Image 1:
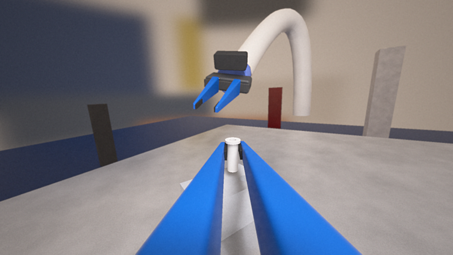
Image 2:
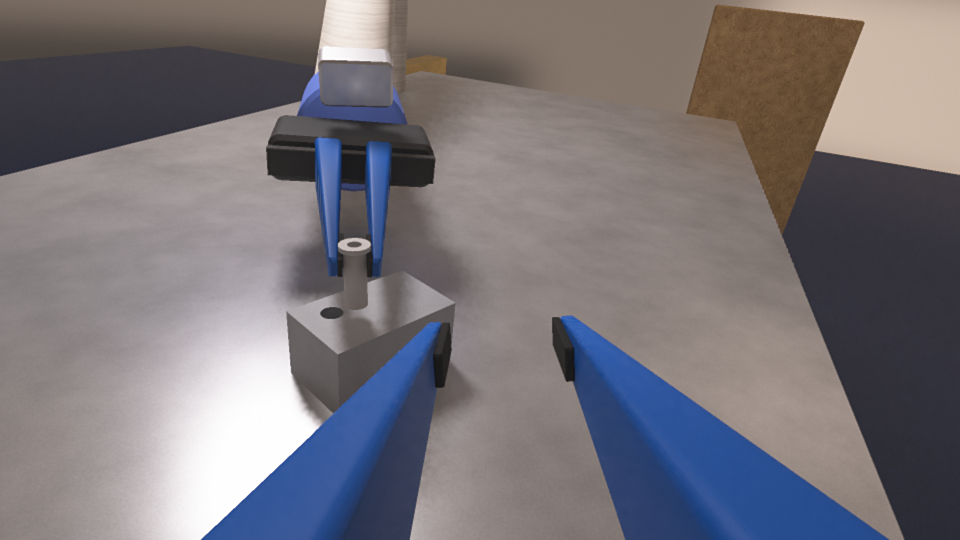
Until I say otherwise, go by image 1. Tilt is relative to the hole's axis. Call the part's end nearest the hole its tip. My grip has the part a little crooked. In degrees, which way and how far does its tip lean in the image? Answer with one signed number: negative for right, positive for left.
1.6°
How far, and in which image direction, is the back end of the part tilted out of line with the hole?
1.6° to the right
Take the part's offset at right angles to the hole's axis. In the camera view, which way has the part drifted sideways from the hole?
To the left
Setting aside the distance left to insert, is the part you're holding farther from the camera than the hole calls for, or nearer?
Farther
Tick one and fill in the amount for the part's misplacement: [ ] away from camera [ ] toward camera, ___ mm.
Away from camera, 3.1 mm
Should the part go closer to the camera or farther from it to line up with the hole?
Closer
